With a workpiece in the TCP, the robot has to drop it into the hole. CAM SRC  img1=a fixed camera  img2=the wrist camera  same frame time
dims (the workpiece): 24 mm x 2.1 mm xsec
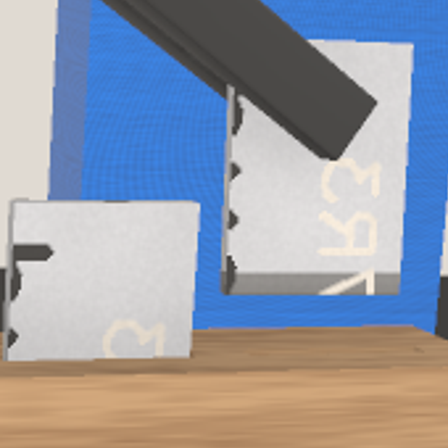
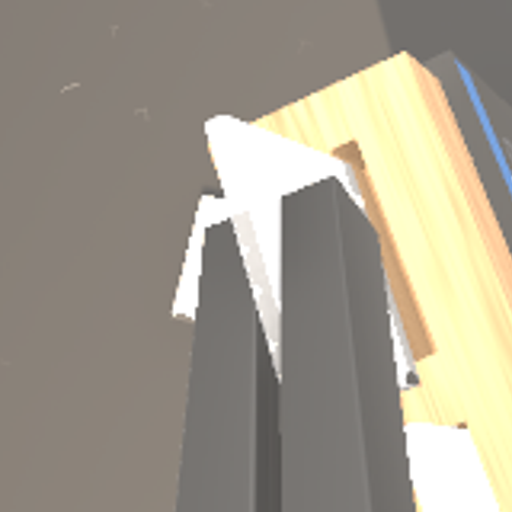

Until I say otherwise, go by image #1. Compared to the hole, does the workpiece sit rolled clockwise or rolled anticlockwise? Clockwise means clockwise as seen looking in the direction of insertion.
clockwise
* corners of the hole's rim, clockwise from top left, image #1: [240, 349], [413, 346], [425, 351], [250, 355]
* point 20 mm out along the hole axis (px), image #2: [325, 222]
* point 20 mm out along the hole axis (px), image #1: [347, 197]
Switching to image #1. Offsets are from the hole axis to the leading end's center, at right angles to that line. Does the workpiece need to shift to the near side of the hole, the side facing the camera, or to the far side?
far
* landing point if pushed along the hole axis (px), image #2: [396, 283]
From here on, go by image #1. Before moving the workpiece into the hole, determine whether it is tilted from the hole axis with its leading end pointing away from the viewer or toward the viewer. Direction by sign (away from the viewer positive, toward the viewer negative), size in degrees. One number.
-4
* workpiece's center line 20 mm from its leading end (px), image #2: [303, 257]
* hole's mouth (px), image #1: [334, 350]
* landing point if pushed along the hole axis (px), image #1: [305, 351]
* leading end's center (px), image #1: [310, 294]
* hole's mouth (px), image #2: [382, 248]
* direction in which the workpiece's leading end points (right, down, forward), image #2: [0.39, 0.25, 0.89]
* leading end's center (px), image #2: [377, 275]
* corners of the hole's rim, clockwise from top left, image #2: [329, 150], [355, 138], [438, 352], [410, 364]
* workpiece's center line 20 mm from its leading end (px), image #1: [318, 136]
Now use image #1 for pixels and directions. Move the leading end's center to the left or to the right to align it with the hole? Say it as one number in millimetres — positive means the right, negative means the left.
4
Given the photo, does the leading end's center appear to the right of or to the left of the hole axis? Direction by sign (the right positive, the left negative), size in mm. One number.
-4
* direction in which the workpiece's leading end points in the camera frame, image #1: [-0.04, 0.98, 0.18]
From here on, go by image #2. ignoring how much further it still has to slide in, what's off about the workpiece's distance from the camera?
it's too close
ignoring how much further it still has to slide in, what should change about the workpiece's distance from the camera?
make it farther
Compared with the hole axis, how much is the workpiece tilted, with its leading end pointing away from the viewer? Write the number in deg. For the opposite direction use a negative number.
-3
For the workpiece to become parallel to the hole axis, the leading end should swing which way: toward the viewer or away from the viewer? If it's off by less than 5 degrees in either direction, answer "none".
none
